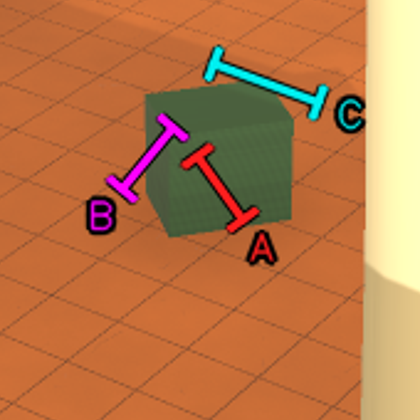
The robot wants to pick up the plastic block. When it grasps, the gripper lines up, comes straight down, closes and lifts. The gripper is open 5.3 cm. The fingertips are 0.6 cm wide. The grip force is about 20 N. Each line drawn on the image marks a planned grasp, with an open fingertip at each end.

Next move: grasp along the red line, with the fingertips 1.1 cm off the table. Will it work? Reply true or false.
true
